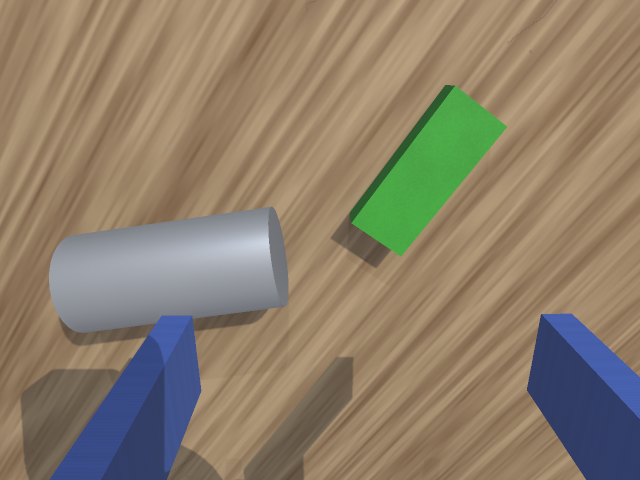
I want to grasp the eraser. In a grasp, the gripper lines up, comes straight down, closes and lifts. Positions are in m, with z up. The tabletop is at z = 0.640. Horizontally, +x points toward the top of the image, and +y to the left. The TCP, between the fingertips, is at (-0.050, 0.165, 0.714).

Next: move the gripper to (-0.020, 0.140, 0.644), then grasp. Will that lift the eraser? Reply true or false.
true

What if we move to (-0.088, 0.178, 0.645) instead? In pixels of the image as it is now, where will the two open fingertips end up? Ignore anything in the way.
(220, 333) and (412, 332)

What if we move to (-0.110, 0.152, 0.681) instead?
(274, 438) and (499, 438)

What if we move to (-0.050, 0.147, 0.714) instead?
(274, 351) and (608, 350)

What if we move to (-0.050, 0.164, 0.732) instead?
(183, 401) and (577, 399)

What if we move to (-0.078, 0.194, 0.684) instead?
(145, 371) and (391, 370)

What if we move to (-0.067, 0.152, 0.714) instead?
(255, 406) and (572, 405)
